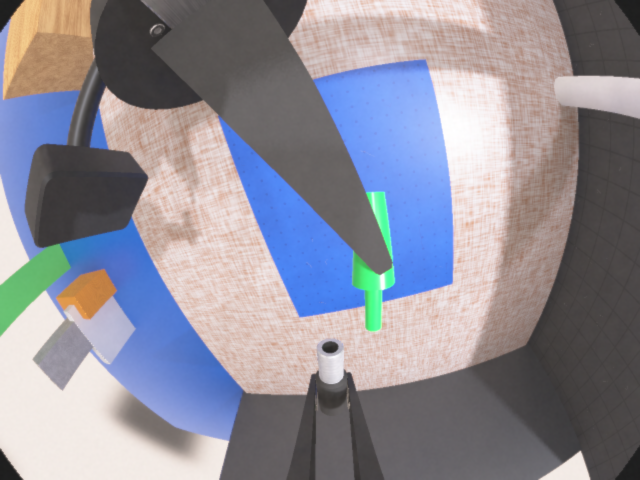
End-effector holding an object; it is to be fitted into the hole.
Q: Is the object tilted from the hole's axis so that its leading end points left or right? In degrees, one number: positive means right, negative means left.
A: 3

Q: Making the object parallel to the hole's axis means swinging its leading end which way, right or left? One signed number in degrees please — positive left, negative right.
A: 3

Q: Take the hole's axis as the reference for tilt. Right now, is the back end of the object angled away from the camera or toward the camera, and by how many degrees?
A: Away from the camera, 12 degrees

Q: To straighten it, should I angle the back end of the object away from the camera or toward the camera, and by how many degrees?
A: Toward the camera, 12 degrees

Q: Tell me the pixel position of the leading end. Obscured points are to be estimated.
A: (373, 327)

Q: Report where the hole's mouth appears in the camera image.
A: (330, 347)

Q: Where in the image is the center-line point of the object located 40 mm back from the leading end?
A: (369, 194)

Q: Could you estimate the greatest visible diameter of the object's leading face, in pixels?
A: 16 px

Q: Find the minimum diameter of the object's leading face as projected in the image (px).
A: 9 px

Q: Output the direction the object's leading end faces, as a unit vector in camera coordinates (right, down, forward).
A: [0.08, 0.98, 0.18]

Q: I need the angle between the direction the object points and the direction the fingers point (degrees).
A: 29 degrees

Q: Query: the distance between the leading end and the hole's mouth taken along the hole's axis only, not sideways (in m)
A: 0.0091 m
